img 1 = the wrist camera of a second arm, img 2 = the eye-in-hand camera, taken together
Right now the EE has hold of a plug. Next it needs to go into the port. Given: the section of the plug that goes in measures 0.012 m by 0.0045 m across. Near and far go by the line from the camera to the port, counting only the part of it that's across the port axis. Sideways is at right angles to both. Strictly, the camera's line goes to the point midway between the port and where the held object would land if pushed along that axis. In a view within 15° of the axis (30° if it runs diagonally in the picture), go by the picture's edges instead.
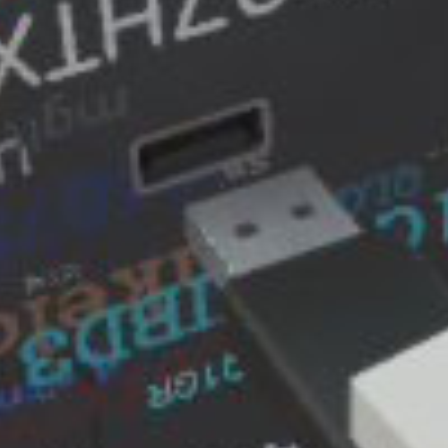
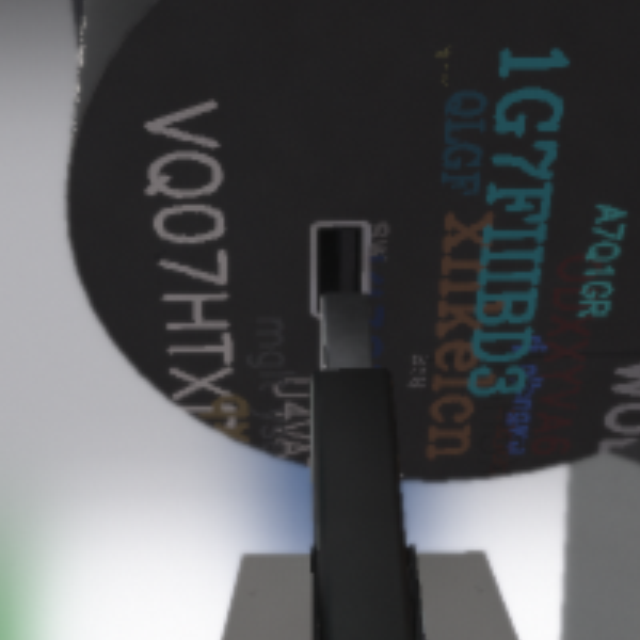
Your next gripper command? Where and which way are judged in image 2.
It's lined up and straight, so guide it straight in.

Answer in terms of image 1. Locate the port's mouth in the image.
(201, 146)

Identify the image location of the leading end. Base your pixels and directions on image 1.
(247, 205)

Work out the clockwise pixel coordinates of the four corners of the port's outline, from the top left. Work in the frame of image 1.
(137, 146), (261, 104), (264, 147), (141, 188)

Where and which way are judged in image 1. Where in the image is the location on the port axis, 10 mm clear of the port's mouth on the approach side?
(248, 207)

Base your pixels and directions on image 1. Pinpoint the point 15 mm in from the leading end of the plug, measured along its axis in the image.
(324, 304)

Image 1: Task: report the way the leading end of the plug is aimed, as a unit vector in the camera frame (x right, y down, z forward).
[-0.40, -0.65, 0.65]

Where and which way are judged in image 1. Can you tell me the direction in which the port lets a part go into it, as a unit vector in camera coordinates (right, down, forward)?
[-0.41, -0.64, 0.65]

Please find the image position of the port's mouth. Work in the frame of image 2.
(339, 270)

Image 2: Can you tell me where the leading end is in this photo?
(344, 334)

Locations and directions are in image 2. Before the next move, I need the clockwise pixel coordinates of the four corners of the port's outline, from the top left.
(317, 226), (363, 225), (361, 312), (317, 313)

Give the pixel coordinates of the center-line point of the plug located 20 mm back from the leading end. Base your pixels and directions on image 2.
(353, 486)

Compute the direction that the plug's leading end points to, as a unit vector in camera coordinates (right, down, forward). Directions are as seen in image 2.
[-0.02, -0.77, 0.64]

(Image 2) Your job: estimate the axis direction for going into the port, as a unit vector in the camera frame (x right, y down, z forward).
[-0.02, -0.76, 0.64]

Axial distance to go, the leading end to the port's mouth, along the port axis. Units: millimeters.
9.6 mm

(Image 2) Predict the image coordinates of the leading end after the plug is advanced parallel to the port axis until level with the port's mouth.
(340, 269)

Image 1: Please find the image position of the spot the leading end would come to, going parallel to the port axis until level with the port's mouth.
(202, 146)
